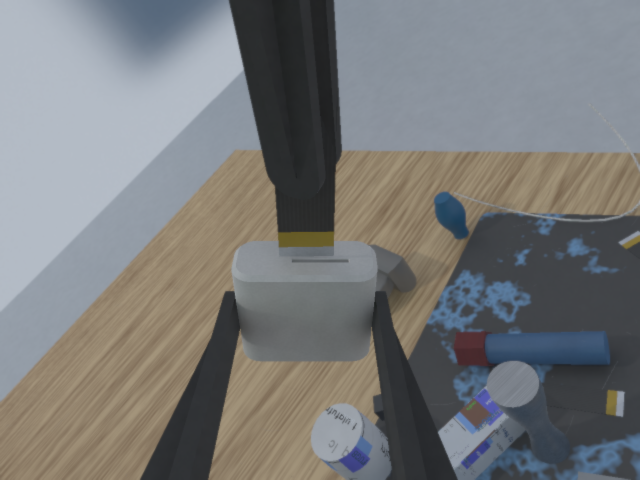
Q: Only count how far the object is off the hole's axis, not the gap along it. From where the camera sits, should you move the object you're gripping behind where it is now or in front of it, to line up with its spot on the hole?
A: In front
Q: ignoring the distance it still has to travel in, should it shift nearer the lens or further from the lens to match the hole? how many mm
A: nearer the lens, 2 mm
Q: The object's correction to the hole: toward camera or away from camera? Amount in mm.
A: Toward camera, 2 mm.
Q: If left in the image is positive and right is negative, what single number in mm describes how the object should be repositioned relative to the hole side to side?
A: -5 mm
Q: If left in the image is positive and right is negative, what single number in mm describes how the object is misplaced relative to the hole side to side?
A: +5 mm
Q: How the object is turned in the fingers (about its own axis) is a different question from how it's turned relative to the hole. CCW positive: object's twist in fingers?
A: +26°
